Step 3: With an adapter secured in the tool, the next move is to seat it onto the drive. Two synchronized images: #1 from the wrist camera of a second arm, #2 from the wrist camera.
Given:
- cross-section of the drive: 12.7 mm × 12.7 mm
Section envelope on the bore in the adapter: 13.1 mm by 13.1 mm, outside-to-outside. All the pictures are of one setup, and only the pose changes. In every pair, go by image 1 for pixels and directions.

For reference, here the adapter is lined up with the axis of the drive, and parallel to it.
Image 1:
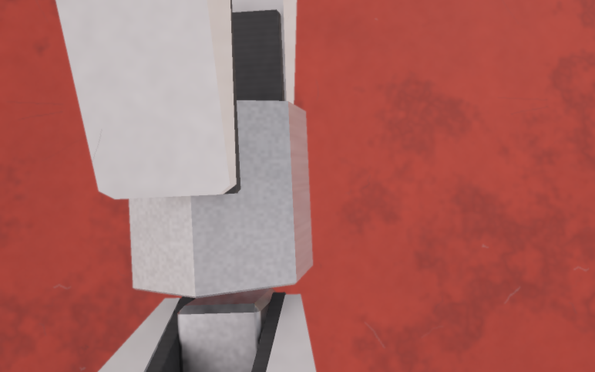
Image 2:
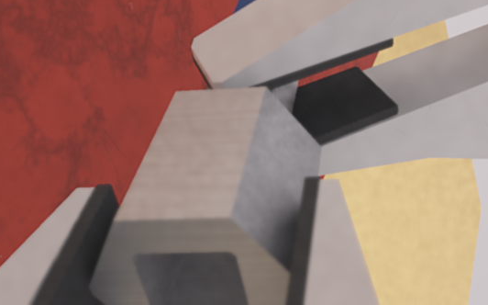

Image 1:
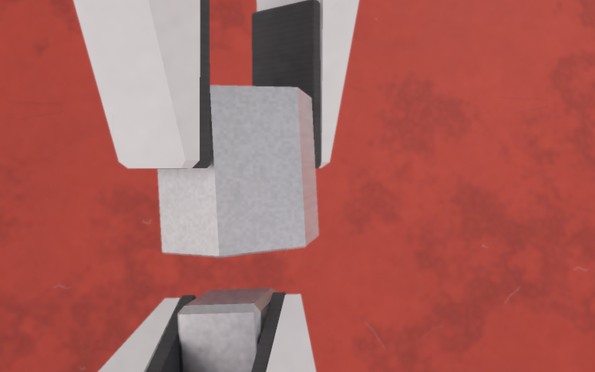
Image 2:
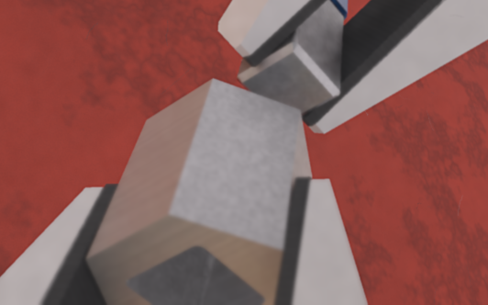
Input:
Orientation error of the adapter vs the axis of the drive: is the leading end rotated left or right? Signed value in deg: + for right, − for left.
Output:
0
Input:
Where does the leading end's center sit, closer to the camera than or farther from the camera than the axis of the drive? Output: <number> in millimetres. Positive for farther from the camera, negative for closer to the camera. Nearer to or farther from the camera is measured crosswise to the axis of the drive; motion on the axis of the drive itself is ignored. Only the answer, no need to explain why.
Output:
10.8
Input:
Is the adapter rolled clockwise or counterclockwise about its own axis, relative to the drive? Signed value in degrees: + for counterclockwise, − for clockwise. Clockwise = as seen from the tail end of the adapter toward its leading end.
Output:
0
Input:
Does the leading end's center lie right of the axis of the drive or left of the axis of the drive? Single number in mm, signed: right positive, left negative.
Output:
2.9
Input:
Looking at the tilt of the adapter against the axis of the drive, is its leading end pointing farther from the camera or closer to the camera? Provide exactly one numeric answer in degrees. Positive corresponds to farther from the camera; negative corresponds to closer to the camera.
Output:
0
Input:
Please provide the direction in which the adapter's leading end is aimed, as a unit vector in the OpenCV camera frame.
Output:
[0.05, 1.00, 0.01]

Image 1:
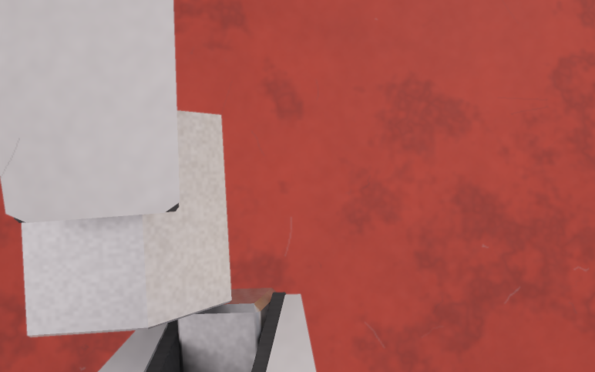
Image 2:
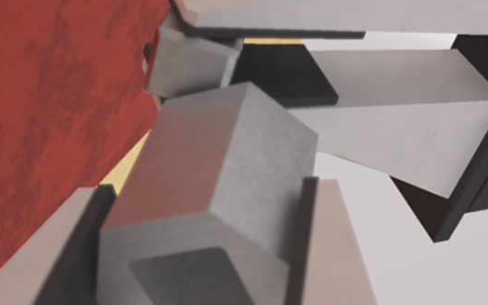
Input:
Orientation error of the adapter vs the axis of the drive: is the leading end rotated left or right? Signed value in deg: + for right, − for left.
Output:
0
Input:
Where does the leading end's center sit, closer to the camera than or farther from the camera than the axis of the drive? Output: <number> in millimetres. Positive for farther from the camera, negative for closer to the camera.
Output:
-5.5
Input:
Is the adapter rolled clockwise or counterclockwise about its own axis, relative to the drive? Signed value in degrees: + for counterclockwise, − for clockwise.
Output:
35
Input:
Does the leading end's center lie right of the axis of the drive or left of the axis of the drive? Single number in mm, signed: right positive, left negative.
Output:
-14.1
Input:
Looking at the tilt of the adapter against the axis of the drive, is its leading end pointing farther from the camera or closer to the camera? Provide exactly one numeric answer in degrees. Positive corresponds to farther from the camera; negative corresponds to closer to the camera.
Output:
-1
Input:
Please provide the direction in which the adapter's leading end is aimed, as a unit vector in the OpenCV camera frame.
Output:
[0.06, 1.00, -0.01]

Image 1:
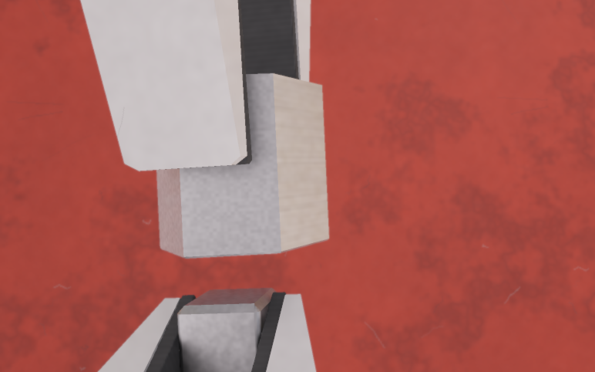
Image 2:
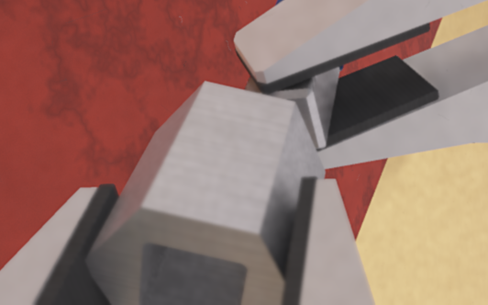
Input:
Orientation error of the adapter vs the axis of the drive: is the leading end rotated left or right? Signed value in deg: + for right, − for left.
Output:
0
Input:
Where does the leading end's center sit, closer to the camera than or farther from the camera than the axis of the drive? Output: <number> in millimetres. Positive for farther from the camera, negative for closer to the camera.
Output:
4.8
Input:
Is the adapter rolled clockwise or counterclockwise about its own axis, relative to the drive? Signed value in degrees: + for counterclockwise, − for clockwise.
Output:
-22
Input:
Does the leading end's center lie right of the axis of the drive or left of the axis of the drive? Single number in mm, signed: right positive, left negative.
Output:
2.8
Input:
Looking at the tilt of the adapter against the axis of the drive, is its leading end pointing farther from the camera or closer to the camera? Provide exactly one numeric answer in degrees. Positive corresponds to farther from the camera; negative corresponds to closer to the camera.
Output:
0
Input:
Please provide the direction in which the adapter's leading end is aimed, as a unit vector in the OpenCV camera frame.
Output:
[0.05, 1.00, 0.00]
